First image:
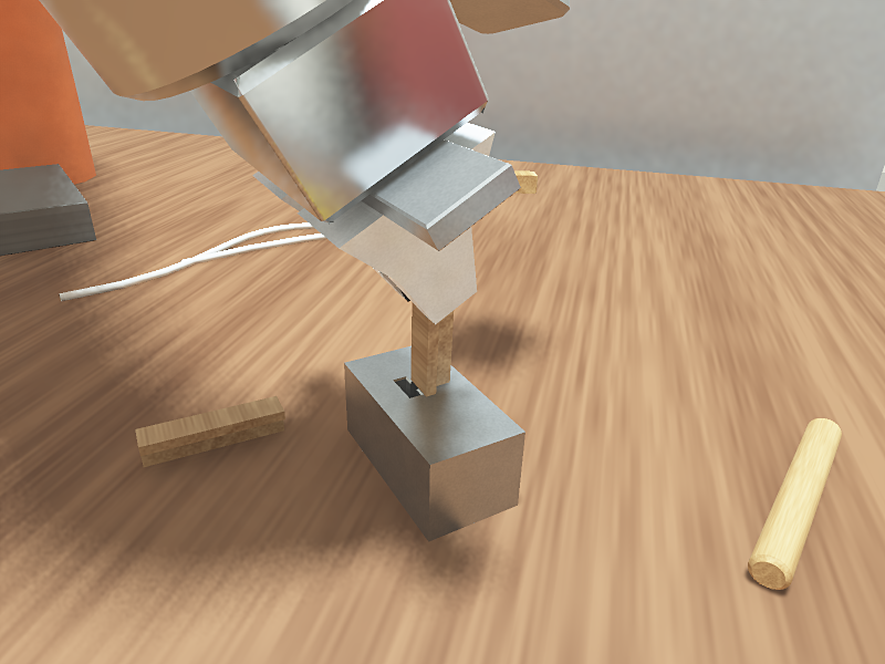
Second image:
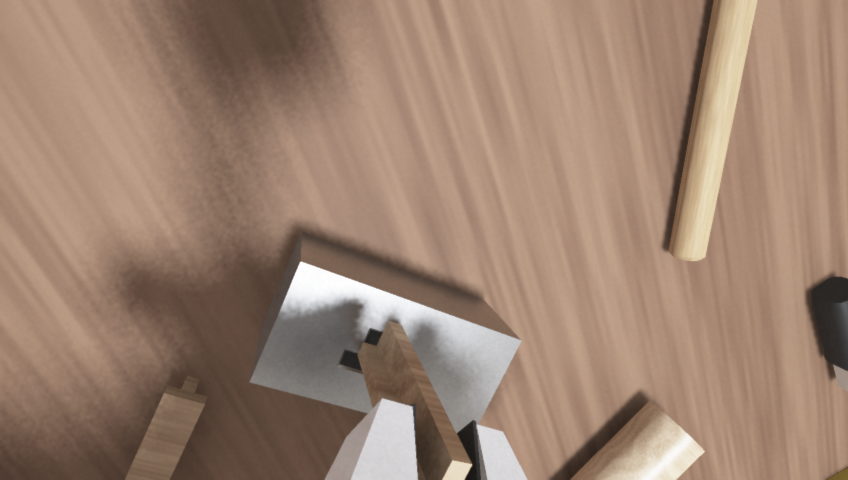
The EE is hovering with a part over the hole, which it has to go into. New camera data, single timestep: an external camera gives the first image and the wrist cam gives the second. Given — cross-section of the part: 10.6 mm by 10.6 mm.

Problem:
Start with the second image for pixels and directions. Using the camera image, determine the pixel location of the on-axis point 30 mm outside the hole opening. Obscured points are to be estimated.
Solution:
(389, 430)
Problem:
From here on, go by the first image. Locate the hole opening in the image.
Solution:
(417, 384)
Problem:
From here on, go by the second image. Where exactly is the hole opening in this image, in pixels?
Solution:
(369, 352)
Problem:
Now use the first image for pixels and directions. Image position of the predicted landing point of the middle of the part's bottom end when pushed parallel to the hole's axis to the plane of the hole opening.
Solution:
(432, 384)
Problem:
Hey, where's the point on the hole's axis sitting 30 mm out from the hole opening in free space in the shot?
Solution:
(418, 299)
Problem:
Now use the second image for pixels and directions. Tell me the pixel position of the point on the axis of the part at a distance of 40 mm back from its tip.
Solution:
(434, 459)
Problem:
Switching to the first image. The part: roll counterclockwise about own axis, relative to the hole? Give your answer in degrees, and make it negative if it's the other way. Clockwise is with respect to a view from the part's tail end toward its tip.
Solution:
0
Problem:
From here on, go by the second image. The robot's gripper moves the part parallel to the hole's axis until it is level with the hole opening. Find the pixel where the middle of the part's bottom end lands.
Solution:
(385, 340)
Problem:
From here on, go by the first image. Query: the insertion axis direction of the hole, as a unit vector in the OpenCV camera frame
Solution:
[-0.02, 0.88, 0.47]
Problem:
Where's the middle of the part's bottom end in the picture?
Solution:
(432, 383)
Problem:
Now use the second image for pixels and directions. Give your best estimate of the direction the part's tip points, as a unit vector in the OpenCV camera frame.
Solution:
[-0.27, -0.29, 0.92]
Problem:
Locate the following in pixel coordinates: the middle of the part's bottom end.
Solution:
(386, 341)
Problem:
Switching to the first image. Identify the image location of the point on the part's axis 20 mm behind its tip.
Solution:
(434, 330)
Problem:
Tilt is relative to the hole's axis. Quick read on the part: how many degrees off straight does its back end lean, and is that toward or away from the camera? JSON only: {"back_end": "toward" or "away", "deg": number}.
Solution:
{"back_end": "toward", "deg": 3}
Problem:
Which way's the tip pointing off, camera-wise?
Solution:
Away from the camera.
